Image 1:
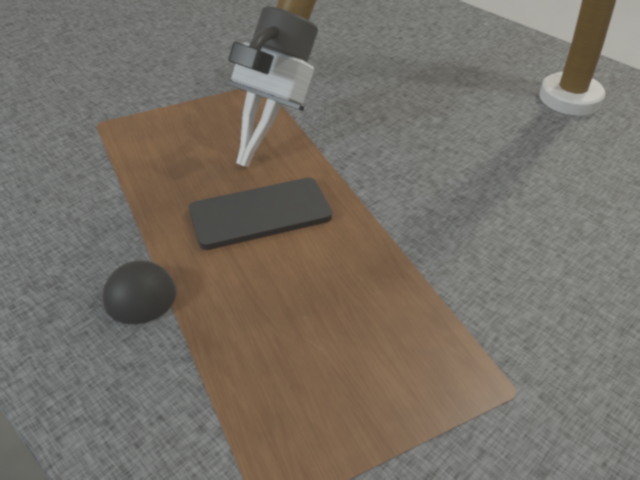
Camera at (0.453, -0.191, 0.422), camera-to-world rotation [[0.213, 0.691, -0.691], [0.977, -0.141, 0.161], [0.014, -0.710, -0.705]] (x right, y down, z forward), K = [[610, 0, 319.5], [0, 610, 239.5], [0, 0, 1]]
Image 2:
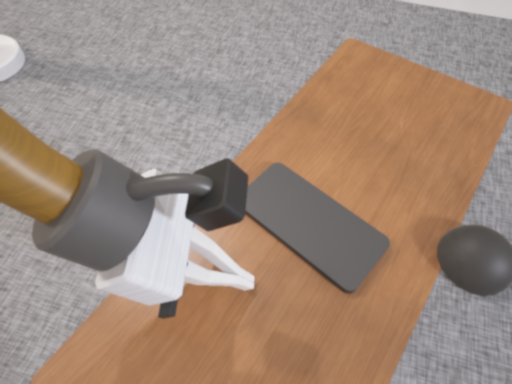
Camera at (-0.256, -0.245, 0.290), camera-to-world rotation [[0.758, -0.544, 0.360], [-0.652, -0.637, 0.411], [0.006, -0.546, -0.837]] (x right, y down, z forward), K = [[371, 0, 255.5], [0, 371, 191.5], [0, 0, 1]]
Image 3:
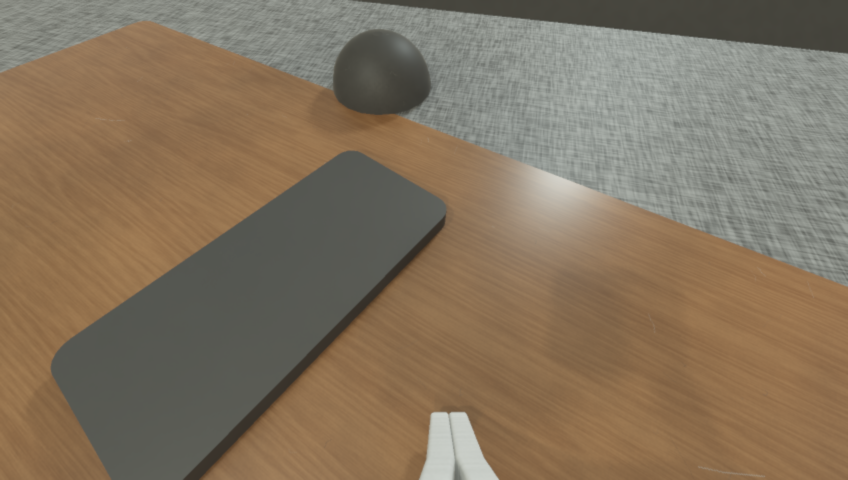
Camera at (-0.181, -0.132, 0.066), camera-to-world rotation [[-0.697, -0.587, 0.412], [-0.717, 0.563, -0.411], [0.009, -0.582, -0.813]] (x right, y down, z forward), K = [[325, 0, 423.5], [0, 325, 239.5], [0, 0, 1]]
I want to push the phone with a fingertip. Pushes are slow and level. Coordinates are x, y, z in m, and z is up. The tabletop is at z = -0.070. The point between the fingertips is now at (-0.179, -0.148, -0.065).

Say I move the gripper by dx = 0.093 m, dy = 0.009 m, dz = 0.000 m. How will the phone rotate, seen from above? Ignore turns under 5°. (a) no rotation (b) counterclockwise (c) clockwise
a

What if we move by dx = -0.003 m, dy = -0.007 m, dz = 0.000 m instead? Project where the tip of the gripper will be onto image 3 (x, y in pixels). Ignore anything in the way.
(470, 420)
